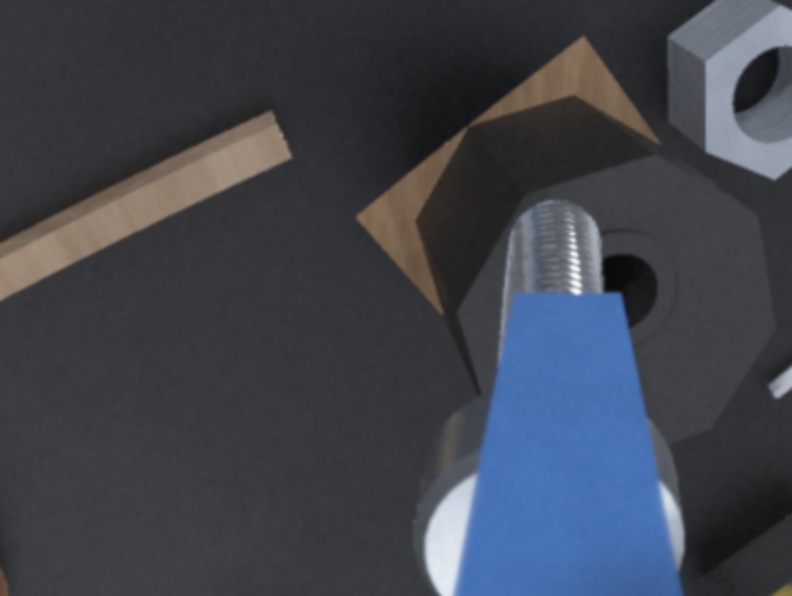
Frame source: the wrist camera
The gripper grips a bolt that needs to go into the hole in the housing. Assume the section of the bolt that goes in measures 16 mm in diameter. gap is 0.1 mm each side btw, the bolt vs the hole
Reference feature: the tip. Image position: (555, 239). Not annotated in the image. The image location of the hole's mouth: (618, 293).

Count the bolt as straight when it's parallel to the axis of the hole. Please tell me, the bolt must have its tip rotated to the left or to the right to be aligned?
To the left.
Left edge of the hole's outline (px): (578, 297)
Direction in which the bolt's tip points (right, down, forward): [0.00, -0.49, 0.87]
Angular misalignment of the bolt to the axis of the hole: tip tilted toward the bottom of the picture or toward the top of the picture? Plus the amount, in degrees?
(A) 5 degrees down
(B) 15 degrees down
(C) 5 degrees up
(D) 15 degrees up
C
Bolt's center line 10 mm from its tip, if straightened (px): (570, 258)
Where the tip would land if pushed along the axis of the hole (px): (539, 219)
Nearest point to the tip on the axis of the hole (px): (637, 315)
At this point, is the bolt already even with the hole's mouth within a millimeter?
No
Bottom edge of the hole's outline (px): (617, 331)
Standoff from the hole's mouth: 11.4 mm
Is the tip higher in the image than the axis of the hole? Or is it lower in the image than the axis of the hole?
Higher
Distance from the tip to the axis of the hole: 22.5 mm
